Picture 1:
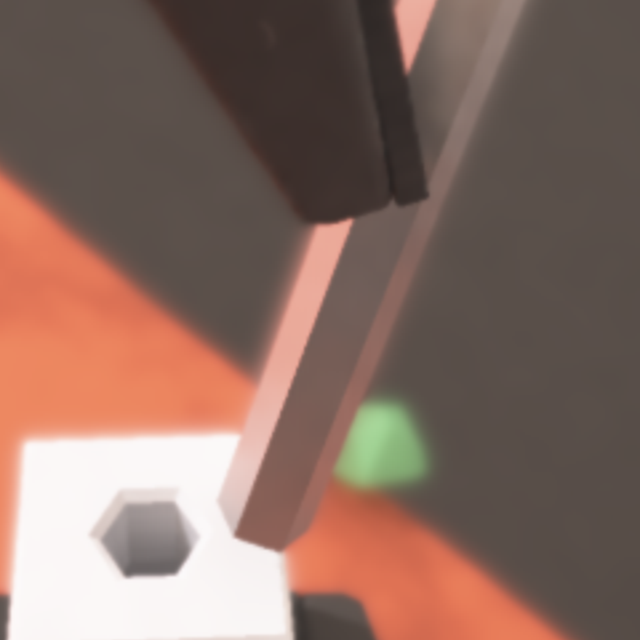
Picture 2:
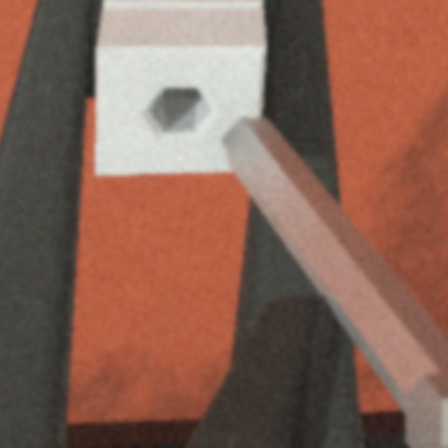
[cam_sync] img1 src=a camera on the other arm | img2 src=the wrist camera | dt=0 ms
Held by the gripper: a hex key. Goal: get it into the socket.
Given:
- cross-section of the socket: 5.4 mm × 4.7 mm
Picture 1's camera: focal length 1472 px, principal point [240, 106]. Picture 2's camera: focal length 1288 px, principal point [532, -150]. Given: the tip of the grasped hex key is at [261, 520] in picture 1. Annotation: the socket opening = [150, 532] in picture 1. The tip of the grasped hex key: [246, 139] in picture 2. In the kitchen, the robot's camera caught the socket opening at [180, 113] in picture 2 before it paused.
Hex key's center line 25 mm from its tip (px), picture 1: [421, 105]
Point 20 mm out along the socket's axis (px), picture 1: [137, 260]
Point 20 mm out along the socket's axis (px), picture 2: [175, 267]
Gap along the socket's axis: 0.23 cm
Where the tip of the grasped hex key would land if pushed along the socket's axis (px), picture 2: [246, 124]
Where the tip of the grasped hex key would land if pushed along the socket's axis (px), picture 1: [260, 548]

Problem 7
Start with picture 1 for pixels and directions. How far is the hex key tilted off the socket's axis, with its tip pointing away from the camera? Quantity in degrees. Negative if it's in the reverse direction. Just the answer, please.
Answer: -10.4

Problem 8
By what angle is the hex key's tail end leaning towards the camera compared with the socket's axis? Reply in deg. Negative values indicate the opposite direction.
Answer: -10.4

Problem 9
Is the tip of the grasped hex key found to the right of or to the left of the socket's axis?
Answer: Right

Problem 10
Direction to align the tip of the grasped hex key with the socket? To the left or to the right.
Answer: Left

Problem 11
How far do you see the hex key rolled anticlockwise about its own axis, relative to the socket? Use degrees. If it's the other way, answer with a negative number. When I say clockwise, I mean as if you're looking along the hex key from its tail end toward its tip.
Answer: -13.5

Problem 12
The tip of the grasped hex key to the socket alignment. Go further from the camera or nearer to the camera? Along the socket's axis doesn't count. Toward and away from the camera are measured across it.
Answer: Further

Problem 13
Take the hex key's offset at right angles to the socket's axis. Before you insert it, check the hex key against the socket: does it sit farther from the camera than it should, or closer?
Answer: Closer

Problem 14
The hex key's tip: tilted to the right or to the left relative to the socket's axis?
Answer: Left

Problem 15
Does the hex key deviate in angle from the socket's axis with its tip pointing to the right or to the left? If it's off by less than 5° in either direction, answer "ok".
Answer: Left

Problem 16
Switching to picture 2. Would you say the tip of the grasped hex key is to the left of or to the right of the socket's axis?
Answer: Right

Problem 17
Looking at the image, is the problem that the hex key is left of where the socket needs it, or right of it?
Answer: It's right of it.
